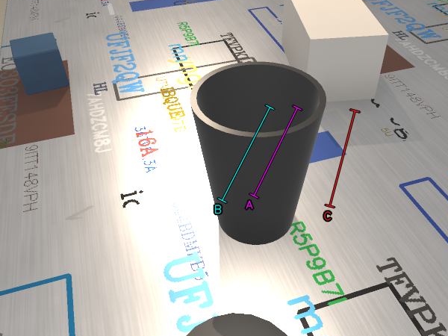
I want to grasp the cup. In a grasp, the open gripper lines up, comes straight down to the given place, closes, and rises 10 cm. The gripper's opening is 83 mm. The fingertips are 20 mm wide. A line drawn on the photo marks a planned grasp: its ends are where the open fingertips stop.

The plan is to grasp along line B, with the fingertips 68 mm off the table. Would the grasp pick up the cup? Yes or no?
No
